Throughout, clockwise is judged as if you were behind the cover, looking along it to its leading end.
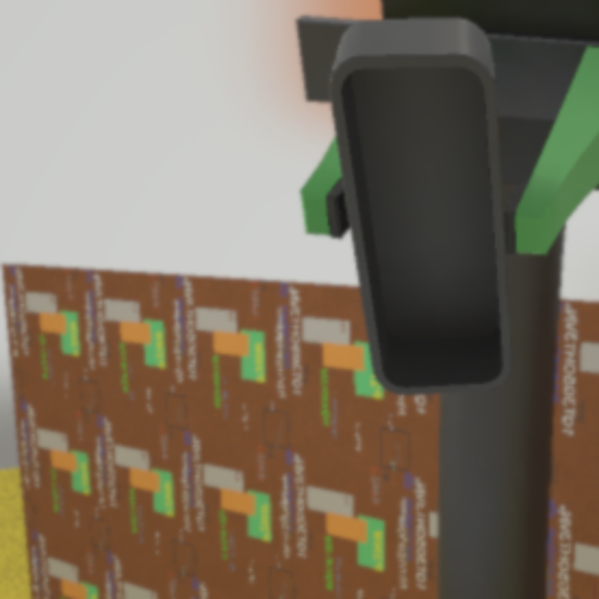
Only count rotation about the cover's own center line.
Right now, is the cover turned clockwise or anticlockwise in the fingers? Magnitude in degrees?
clockwise, 2°
